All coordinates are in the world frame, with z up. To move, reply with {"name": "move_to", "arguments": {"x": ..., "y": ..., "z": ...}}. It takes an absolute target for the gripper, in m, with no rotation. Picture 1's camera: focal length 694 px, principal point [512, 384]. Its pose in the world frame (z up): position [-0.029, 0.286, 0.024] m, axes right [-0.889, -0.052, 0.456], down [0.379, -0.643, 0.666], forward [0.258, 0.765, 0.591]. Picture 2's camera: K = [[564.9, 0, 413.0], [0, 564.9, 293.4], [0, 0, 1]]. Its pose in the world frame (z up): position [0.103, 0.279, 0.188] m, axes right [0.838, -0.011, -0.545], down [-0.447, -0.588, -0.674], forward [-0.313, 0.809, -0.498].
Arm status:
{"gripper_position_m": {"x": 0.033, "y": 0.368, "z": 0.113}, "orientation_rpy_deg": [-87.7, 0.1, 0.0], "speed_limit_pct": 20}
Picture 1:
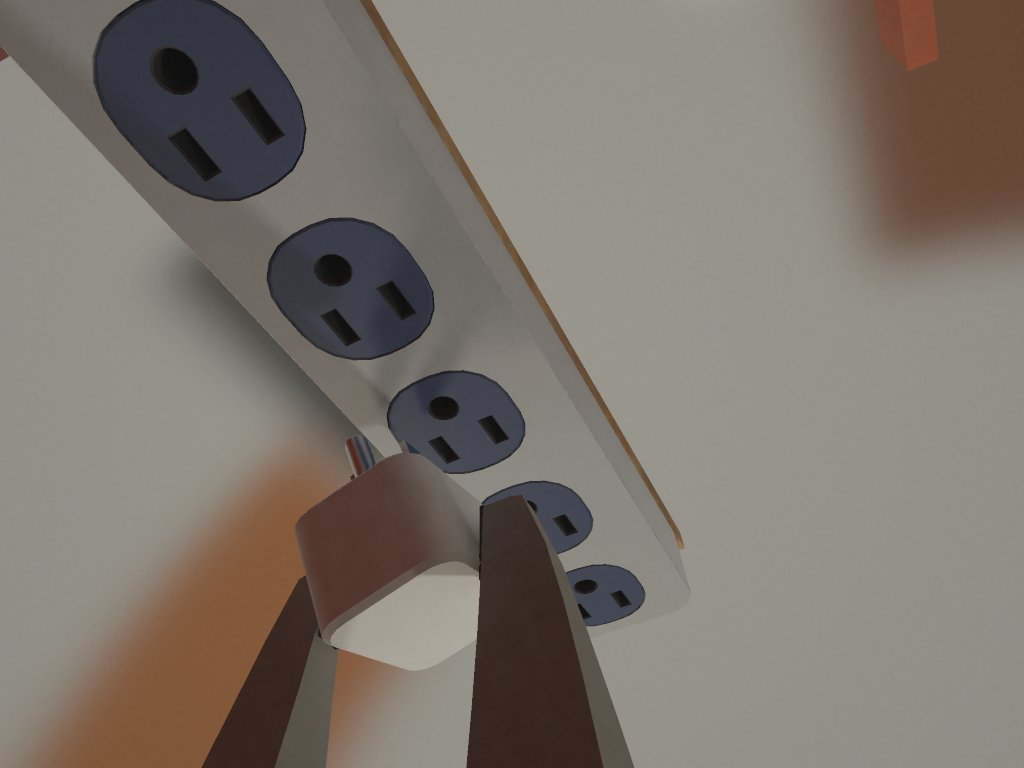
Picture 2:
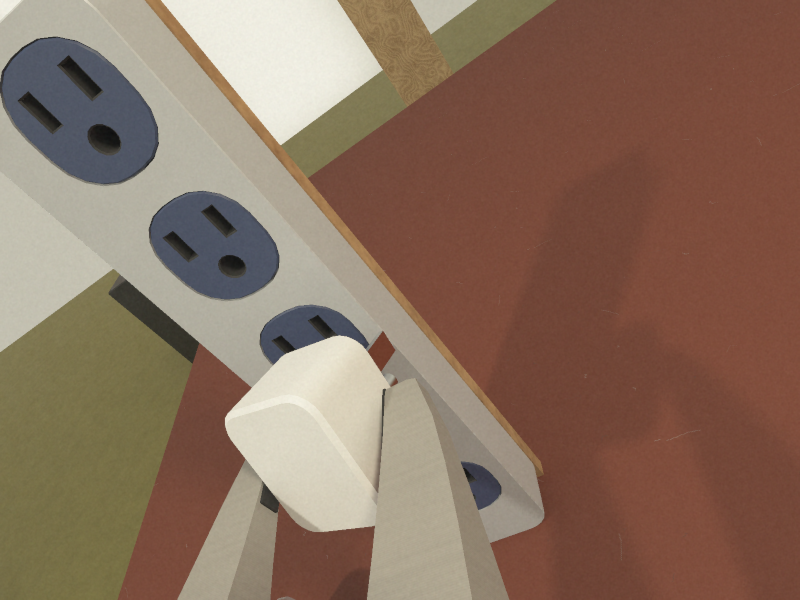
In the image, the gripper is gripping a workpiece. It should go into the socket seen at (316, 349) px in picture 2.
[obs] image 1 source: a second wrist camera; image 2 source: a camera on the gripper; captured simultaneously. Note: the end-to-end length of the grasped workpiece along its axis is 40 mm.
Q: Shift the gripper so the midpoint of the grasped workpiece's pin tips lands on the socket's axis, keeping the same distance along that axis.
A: {"name": "move_to", "arguments": {"x": 0.017, "y": 0.368, "z": 0.121}}
